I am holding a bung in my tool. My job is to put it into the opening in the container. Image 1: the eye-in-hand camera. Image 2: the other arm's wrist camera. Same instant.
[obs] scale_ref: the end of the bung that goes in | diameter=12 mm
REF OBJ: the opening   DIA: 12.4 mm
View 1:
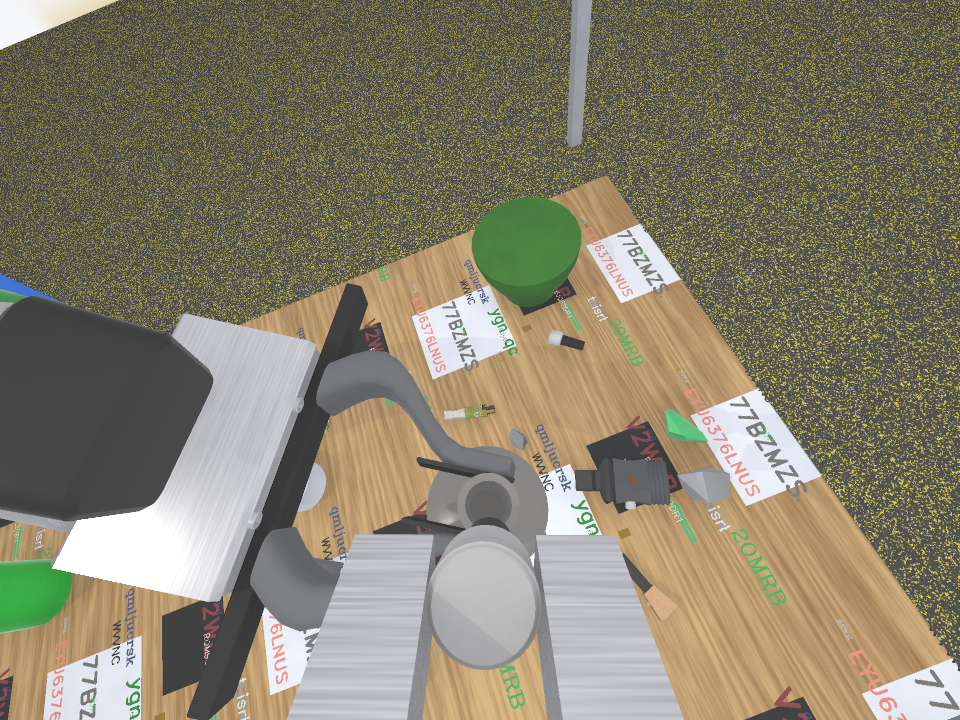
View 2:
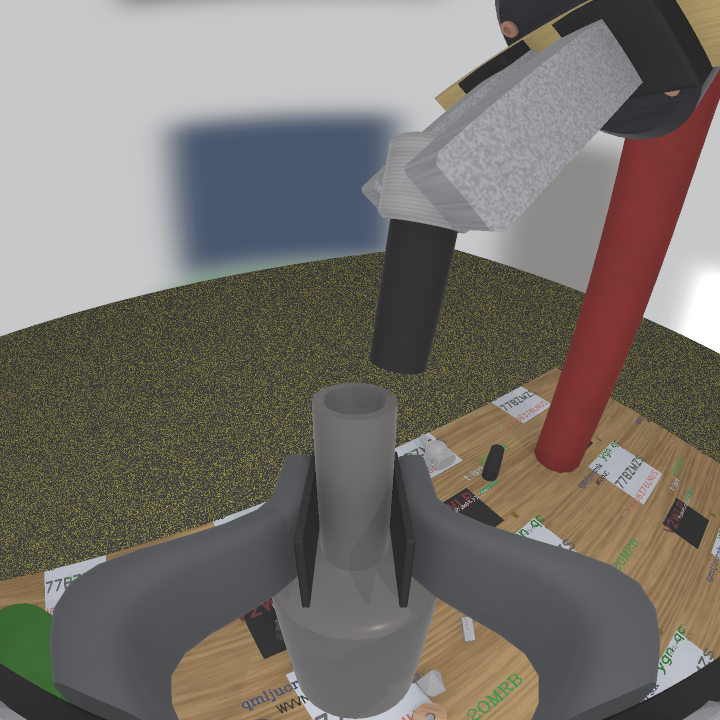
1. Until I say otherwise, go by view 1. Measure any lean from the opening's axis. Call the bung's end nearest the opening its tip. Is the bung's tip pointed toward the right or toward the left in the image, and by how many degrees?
Toward the right, 1.9°
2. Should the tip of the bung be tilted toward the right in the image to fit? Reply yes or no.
no
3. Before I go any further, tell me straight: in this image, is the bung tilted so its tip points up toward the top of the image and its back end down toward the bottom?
Yes
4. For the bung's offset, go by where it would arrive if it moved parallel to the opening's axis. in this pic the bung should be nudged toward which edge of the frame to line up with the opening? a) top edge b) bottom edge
a
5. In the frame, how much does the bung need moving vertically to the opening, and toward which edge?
8.4 mm, toward the top edge
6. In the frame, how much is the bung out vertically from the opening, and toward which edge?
8.4 mm, toward the bottom edge
